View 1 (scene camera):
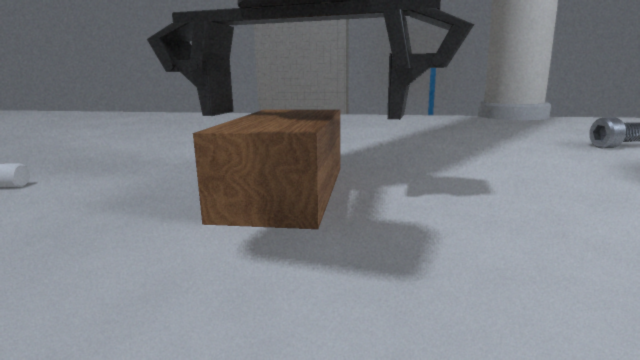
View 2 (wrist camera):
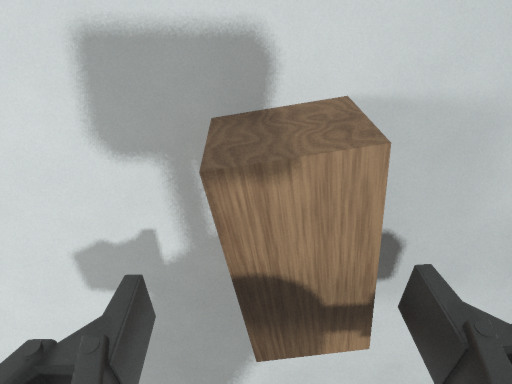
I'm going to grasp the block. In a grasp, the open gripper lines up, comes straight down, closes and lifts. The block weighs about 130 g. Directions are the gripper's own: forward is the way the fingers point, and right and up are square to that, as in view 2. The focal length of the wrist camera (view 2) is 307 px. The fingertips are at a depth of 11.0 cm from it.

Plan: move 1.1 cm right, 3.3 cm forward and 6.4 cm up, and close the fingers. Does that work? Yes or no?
No
